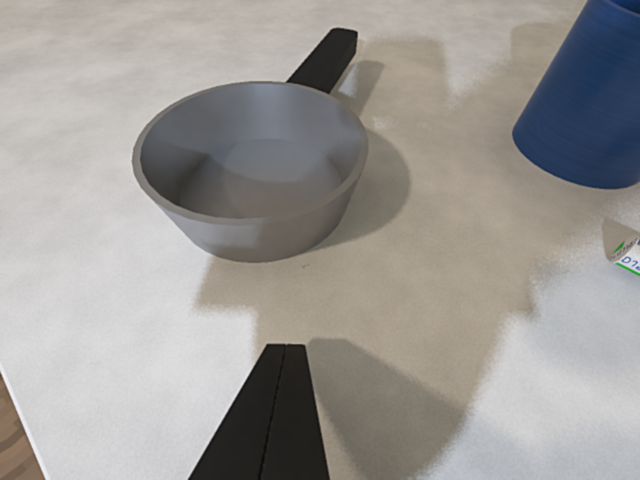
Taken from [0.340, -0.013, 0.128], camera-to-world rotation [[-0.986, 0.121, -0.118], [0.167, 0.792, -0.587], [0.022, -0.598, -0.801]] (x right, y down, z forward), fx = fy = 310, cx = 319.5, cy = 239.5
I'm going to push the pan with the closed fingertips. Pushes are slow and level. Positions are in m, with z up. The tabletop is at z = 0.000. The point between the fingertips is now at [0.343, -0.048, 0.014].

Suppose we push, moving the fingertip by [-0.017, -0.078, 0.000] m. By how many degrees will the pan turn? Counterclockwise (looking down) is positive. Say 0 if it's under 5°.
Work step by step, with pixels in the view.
The push goes from [286, 352] to [303, 195].
In the view, it goes mostly up.
The center of mass is at [268, 162].
The push's line passes right of the center of mass.
Pushing up, right of the center of mass, turns it counterclockwise.
Answer: 10

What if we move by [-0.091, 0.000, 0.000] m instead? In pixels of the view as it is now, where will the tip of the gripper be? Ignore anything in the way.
[515, 314]

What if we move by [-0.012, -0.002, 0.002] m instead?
[317, 340]

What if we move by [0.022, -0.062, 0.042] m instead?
[199, 154]

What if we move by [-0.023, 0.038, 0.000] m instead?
[378, 469]
